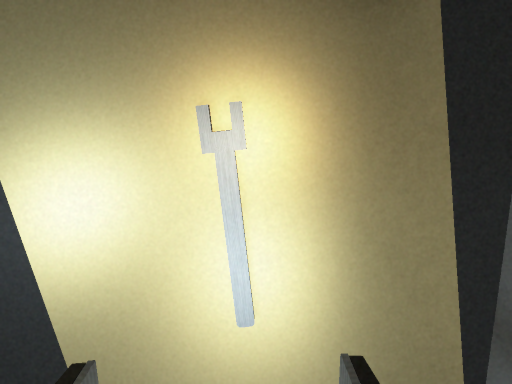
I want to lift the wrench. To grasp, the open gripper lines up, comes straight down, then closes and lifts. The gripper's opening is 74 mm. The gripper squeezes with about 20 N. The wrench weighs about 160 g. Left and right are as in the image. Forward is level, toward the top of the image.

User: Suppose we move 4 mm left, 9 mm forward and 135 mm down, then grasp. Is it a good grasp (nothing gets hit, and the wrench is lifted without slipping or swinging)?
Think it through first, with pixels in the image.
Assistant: Open fingertips: (174, 217) and (282, 215)
Their height above the table: 11 mm
Way in: clear.
Between the pads: nothing. They close 3 mm short of it.
Answer: No.
